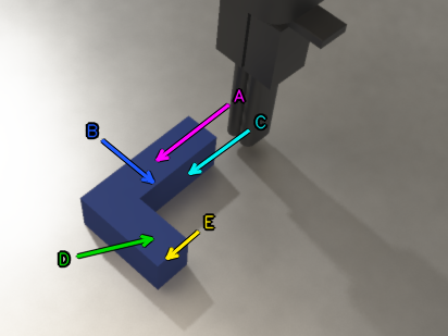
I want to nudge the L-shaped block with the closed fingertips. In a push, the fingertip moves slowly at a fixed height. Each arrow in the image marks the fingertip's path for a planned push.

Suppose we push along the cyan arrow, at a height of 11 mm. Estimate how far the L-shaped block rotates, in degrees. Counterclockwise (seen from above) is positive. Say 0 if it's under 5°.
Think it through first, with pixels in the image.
The push goes from (248, 130) to (190, 173).
In the image, it goes mostly left.
The center of mass is at (150, 199).
The push's line passes through the center of mass.
Pushing left, through the center of mass, slides it with almost no turn.
Answer: 0
